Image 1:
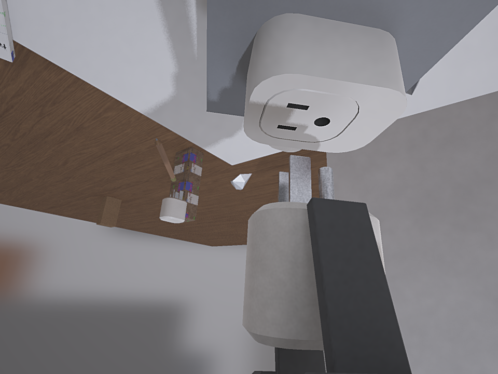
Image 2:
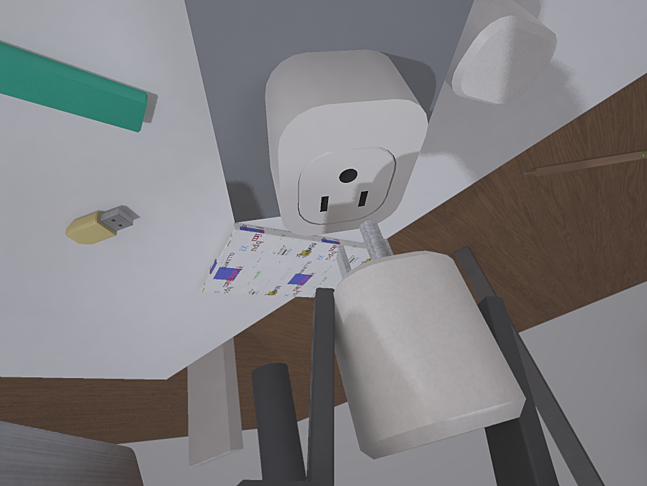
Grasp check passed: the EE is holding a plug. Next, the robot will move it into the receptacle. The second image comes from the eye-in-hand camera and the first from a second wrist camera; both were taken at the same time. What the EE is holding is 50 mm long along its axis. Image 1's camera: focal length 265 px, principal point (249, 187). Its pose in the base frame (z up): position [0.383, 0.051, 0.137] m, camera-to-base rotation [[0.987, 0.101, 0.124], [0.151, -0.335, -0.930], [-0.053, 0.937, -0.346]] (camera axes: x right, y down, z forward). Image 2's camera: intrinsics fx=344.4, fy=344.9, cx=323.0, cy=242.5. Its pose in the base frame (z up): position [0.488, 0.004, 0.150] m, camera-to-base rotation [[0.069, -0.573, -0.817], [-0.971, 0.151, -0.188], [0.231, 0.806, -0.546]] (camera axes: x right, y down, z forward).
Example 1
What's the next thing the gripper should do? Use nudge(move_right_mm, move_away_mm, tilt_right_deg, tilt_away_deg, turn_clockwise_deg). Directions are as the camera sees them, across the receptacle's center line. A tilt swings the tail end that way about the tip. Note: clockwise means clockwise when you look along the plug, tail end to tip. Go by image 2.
nudge(-0.1, 0.3, 0, 0, 0)
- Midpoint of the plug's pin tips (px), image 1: (308, 167)
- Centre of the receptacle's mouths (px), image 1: (306, 119)
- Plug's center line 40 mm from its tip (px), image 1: (311, 299)
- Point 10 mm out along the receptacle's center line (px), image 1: (306, 144)
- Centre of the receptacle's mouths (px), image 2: (345, 190)
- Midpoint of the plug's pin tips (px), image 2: (363, 237)
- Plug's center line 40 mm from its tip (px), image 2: (419, 388)
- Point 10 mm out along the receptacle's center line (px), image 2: (355, 215)
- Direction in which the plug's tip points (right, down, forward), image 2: [-0.23, -0.81, 0.54]
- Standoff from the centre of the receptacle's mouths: 18.1 mm
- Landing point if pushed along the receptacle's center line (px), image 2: (346, 189)
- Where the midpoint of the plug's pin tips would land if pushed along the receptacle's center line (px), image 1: (307, 120)
